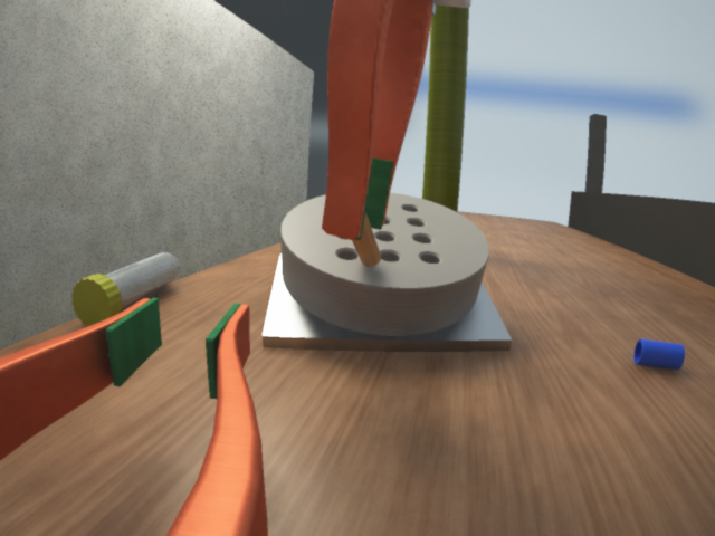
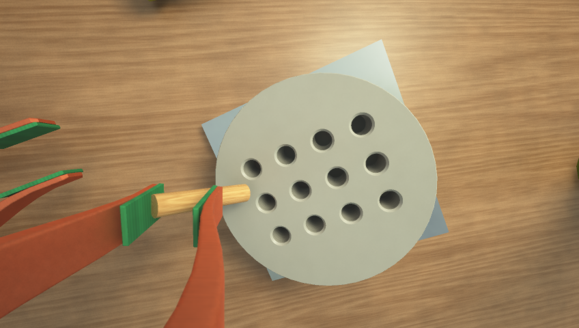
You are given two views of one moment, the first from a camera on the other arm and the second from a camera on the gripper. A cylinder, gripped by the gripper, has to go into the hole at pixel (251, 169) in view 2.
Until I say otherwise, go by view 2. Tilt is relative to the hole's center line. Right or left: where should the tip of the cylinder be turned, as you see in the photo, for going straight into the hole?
left
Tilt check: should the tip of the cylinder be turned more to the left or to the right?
left
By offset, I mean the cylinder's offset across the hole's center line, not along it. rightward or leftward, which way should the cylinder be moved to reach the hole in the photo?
rightward
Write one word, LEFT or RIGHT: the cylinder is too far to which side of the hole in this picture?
LEFT
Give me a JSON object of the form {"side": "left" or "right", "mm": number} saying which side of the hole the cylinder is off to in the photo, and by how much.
{"side": "left", "mm": 3.6}
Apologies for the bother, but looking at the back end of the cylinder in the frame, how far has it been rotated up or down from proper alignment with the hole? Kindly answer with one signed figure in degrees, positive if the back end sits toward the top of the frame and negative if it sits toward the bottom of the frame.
+6°
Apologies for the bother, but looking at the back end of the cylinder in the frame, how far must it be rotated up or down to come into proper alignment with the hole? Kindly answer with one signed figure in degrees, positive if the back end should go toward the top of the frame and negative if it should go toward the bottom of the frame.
-6°
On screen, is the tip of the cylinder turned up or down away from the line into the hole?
down
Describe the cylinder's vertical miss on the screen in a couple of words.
Too far down
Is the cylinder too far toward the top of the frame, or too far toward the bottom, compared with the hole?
Too far toward the bottom
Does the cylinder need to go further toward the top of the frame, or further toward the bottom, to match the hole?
Further toward the top
